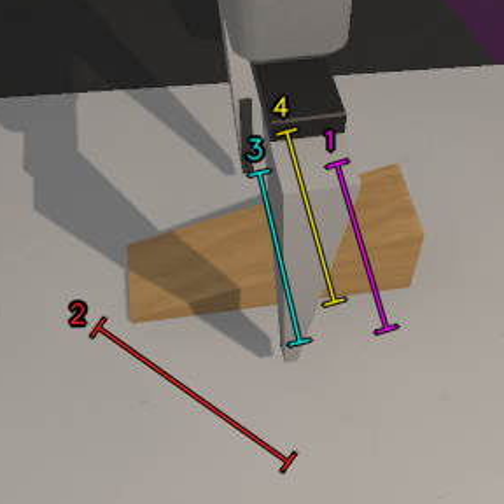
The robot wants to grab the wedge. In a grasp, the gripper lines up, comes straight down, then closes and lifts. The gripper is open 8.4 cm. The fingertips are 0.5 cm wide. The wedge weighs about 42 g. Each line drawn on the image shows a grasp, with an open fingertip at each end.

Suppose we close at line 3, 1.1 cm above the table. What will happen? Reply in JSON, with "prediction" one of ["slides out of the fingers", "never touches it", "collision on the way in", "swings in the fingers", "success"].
{"prediction": "success"}
